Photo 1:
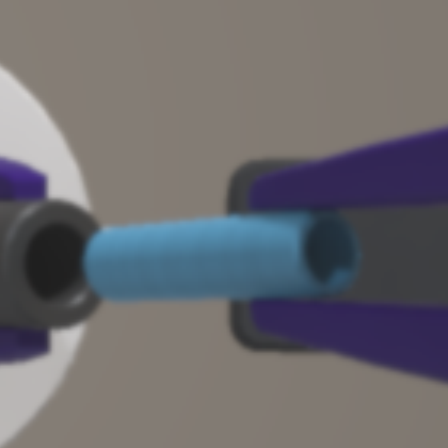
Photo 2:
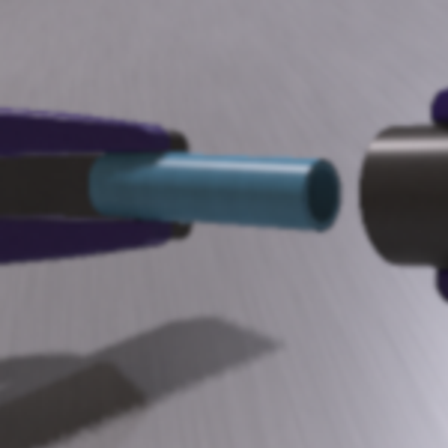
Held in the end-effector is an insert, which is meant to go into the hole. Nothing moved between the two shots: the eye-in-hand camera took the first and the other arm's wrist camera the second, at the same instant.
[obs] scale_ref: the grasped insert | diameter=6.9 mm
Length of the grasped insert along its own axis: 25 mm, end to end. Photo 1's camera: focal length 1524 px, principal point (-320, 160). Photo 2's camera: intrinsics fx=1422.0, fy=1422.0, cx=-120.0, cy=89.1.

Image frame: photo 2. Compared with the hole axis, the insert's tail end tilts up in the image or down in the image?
Up
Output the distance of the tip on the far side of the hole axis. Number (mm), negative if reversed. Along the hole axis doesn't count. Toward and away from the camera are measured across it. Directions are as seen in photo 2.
-1.6
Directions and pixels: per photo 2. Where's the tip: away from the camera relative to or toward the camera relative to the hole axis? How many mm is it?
Toward, 1.6 mm
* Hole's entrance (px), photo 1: (59, 264)
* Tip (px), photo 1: (115, 264)
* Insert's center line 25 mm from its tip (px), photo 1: (325, 252)
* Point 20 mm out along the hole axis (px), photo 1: (204, 266)
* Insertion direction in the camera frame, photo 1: [-0.38, 0.05, 0.92]
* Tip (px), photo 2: (322, 195)
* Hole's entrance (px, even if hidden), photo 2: (393, 195)
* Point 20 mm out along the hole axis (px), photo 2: (211, 195)
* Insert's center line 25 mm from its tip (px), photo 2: (112, 184)
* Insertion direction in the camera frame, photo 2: [0.65, -0.06, -0.76]
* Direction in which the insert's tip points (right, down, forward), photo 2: [0.66, -0.01, -0.75]
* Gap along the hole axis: 6.3 mm
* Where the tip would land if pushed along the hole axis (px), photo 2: (384, 195)
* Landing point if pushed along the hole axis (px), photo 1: (73, 264)
